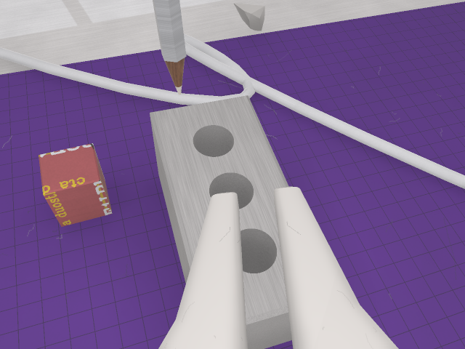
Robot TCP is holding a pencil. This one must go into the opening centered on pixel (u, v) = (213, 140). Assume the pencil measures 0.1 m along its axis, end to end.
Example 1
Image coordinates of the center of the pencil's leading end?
(179, 94)
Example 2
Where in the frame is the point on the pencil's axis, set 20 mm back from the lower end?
(172, 46)
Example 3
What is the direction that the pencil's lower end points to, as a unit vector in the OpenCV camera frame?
[0.02, 0.65, 0.76]
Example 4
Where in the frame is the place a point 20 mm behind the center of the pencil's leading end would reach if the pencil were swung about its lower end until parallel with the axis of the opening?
(177, 49)
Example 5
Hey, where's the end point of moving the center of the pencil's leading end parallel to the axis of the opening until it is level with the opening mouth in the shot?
(181, 122)
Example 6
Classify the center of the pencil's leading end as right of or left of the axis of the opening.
Left
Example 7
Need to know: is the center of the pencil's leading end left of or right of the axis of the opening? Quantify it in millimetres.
12.4 mm left
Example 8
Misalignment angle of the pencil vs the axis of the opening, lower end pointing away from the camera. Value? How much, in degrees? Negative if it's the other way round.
-5
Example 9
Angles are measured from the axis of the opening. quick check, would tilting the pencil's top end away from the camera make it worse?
yes
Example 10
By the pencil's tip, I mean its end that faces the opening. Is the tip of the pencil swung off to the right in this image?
Yes.
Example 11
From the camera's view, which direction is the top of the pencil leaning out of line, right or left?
Left
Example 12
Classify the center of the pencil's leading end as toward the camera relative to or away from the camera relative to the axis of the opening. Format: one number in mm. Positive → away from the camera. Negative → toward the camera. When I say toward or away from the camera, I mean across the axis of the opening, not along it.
9.2
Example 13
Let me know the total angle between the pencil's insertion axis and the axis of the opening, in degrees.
7
